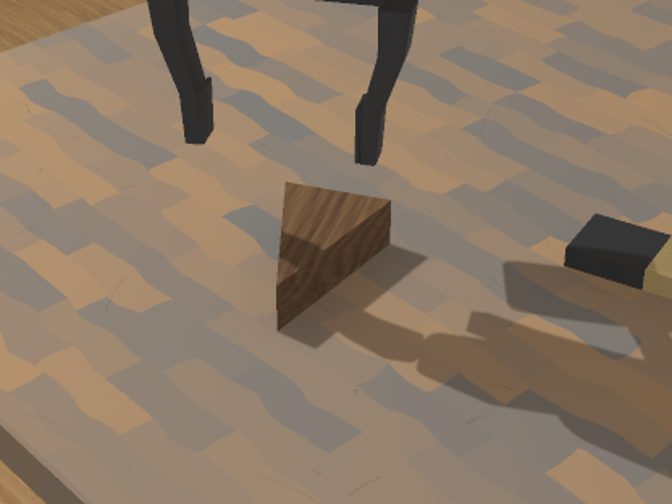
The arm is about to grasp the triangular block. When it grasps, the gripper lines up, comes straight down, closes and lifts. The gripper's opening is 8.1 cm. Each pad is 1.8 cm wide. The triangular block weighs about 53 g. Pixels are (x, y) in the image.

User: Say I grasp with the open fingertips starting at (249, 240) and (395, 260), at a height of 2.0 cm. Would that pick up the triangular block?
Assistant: Yes.
